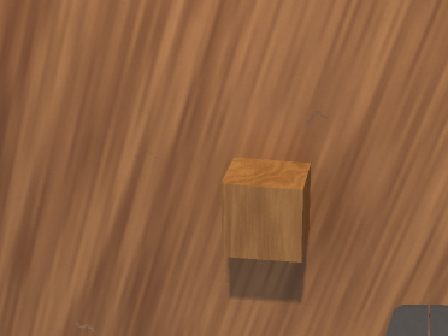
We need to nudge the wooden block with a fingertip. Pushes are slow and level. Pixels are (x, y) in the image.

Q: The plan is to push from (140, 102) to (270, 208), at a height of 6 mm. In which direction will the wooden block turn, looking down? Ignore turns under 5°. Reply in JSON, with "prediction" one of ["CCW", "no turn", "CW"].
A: {"prediction": "CW"}
